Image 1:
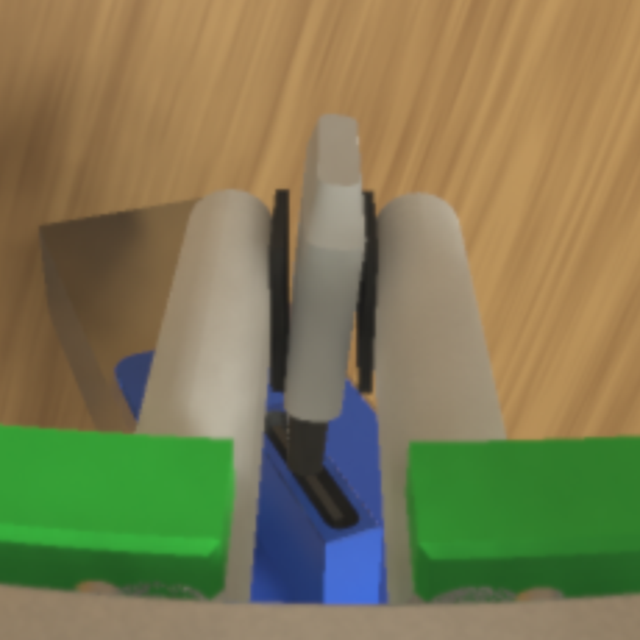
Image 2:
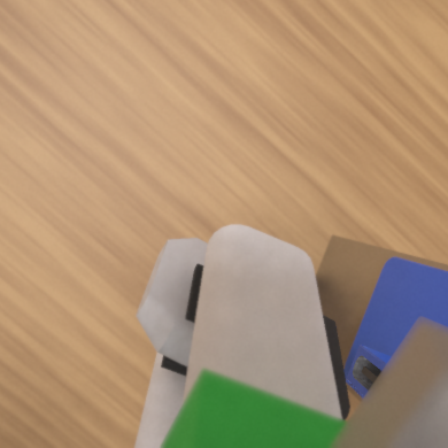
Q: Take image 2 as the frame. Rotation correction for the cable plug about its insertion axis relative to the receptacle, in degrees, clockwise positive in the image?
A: -25.0

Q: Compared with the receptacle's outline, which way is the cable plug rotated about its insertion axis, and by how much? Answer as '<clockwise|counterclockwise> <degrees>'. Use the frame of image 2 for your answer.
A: clockwise 25.0

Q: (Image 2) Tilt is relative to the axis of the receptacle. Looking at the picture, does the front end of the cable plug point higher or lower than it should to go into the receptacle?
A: lower

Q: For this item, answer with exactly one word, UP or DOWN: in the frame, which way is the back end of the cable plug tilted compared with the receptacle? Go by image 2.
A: UP
